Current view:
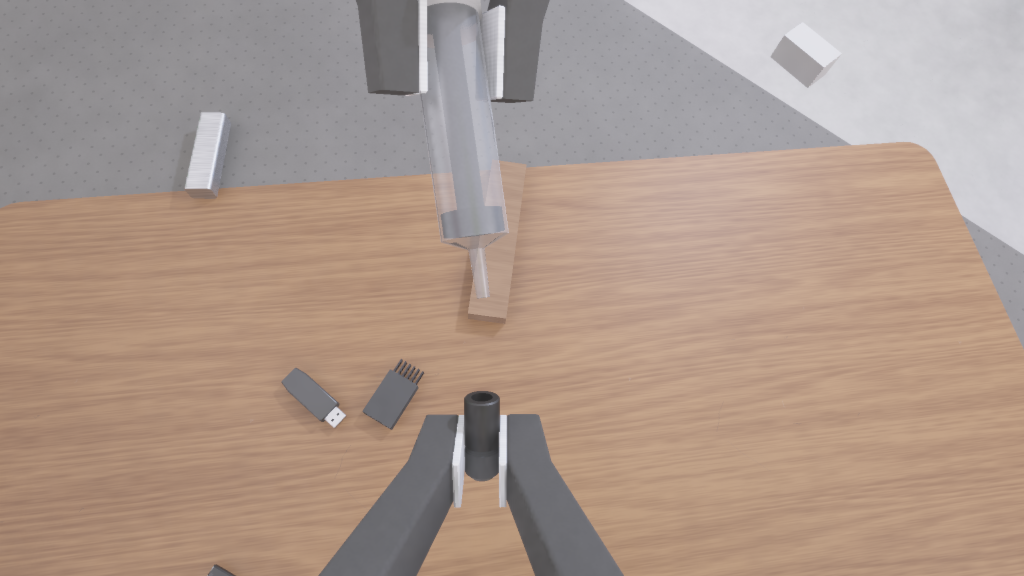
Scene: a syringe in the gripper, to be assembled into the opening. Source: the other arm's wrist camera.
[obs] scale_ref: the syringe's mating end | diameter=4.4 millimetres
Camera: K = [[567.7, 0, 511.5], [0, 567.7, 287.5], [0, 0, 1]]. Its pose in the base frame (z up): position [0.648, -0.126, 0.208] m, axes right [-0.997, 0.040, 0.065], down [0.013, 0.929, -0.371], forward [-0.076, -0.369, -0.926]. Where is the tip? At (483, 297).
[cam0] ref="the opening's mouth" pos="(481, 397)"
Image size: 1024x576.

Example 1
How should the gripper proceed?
Swing the syringe's back end 7° right and 11° toward the camera, pivoting on its tip. Move the syringe 0.06 cm left and 0.14 cm away from the camera. Then guide it straight in.
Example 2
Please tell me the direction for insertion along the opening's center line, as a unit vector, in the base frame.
[0.00, 0.83, -0.56]
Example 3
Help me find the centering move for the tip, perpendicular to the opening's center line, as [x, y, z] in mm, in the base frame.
[0.6, -0.8, -1.2]
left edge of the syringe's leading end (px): (476, 298)
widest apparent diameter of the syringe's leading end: 13 px
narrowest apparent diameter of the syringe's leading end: 0 px
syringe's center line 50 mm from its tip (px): (457, 110)
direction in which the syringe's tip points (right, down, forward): [0.14, 0.99, 0.02]
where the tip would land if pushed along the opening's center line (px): (484, 399)
